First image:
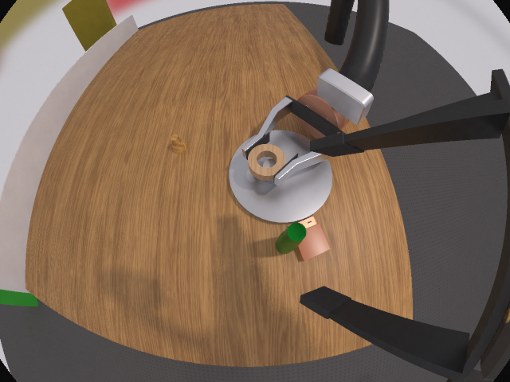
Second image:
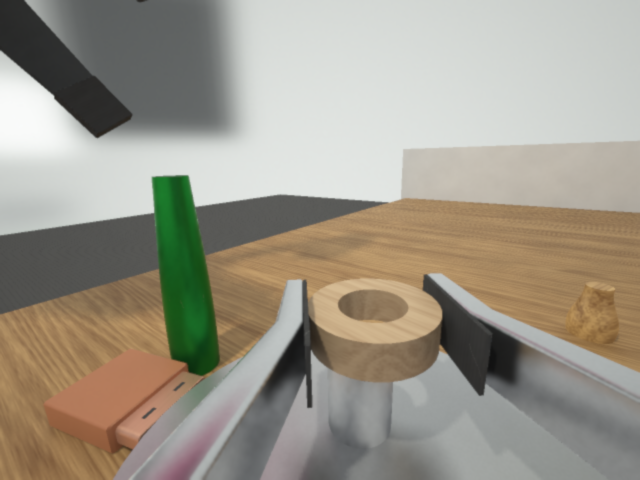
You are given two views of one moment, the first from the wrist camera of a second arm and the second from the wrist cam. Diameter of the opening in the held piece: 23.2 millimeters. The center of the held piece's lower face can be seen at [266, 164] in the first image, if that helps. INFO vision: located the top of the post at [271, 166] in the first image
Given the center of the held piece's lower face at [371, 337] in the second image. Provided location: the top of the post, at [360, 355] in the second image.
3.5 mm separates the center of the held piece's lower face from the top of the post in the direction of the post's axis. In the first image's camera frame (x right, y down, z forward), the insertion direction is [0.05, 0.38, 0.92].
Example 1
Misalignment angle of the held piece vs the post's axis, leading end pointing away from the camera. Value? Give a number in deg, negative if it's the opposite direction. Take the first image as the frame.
0
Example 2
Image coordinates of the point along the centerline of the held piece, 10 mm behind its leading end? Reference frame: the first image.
[266, 160]
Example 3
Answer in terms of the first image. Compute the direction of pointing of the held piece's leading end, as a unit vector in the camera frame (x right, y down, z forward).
[0.03, 0.38, 0.92]
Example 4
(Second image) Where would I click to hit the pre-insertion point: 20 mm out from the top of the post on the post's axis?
[361, 300]
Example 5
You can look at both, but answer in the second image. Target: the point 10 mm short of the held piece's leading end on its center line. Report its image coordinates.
[372, 311]
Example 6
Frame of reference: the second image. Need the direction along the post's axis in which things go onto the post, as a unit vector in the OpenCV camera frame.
[0.02, 0.97, 0.25]
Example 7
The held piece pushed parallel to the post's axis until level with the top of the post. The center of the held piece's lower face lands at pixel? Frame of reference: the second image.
[371, 346]
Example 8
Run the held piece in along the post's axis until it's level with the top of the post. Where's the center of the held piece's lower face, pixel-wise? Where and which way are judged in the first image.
[266, 166]
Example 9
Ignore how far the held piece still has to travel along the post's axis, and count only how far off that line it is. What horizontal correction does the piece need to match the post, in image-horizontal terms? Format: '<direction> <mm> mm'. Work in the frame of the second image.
left 3.8 mm
